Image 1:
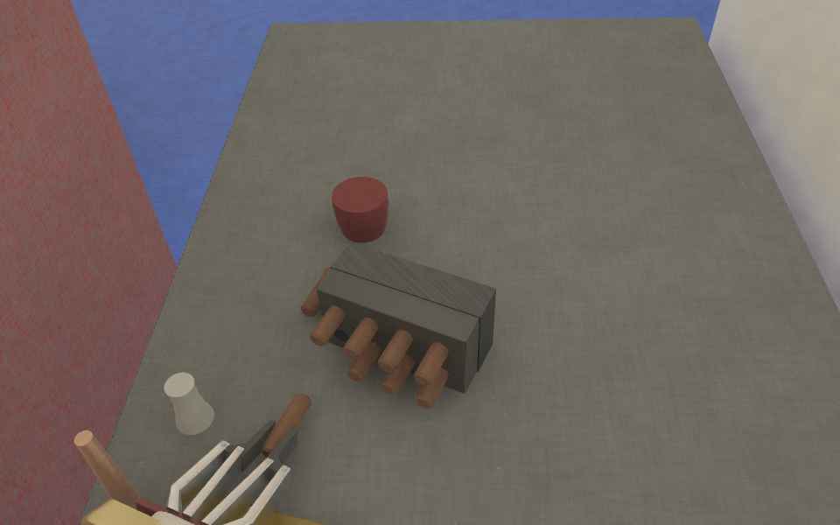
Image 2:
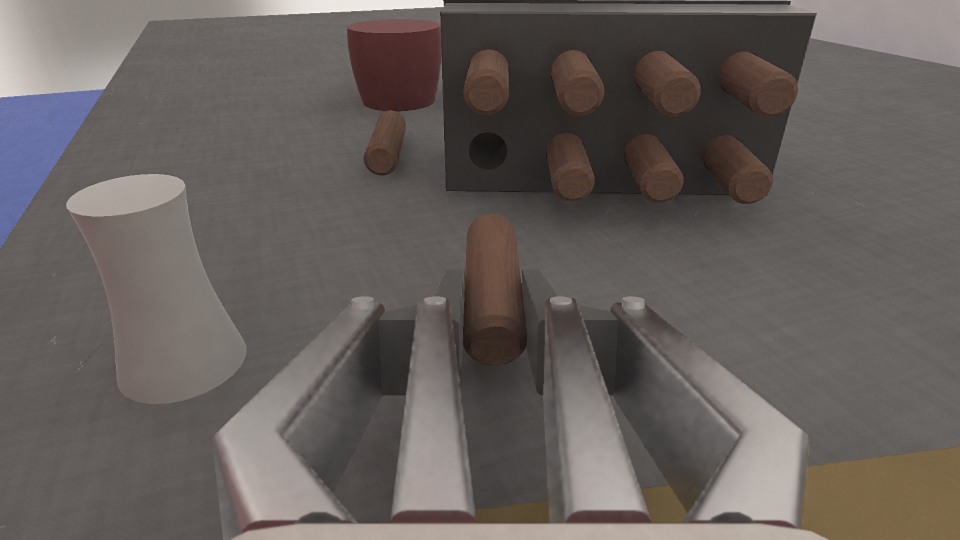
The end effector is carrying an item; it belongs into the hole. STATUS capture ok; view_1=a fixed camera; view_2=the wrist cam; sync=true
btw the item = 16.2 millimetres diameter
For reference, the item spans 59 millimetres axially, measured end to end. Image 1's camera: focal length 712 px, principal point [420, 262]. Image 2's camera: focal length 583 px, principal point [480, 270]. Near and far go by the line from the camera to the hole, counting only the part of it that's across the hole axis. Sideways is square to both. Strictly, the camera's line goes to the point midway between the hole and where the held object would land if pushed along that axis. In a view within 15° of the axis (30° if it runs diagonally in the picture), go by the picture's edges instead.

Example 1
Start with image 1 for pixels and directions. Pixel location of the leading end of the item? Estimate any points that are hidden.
[304, 397]
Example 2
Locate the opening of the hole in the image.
[341, 335]
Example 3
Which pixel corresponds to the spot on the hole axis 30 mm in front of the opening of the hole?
[324, 359]
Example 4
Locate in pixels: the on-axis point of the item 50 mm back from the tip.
[274, 445]
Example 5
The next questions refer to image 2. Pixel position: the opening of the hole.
[488, 151]
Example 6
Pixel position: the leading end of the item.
[491, 233]
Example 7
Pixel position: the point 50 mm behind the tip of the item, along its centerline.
[494, 323]
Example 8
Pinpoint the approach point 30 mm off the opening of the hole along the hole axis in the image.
[486, 177]
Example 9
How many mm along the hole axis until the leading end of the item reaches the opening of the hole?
70.1 mm
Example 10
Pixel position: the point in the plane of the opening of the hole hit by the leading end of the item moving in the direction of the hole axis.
[494, 159]
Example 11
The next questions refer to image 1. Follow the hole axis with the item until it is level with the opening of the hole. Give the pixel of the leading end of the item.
[344, 339]
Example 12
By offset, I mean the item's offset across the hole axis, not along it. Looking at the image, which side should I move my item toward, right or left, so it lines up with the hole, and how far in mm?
Left, 4.3 mm
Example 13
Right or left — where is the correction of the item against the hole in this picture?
Left
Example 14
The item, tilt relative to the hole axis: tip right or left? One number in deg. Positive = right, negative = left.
-2
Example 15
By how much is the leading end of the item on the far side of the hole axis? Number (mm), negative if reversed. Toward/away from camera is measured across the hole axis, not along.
2.1
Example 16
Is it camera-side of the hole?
No.
